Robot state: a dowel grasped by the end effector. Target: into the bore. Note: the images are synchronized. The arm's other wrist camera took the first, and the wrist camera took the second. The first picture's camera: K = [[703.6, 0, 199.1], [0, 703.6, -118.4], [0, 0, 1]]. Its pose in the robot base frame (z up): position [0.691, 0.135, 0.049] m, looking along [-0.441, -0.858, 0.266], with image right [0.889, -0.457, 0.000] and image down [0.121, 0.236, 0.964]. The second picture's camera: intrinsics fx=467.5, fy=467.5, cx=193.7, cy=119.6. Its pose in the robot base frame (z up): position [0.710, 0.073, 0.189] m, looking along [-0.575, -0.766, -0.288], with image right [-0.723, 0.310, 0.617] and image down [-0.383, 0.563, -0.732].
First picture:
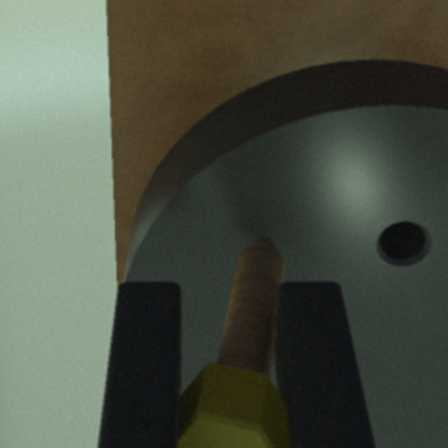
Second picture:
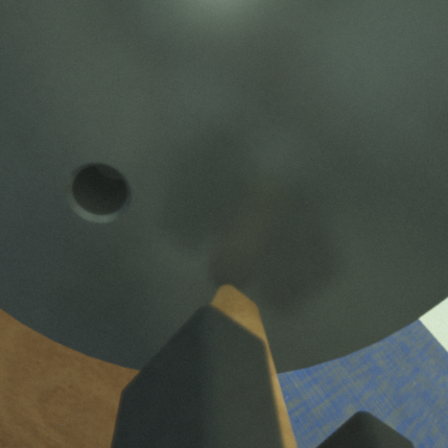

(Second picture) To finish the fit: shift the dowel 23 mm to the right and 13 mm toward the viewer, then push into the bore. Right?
Not yet. That move goes the wrong way. Tilt the dowel's tail end 11° to the left and 6° toward the viewer, pivoting on its tip. Move the dowel 23 mm to the left and 13 mm toward the viewer. Then guide it straight in.
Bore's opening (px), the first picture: [403, 244]
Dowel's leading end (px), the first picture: [265, 243]
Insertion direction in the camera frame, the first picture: [0.00, -0.27, 0.96]
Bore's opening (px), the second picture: [98, 193]
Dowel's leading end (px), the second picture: [226, 291]
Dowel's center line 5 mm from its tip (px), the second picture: [231, 316]
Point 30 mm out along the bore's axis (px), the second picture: [19, 343]
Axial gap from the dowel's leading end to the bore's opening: 1 mm
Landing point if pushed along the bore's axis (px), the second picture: [226, 288]
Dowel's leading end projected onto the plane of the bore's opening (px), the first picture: [265, 240]
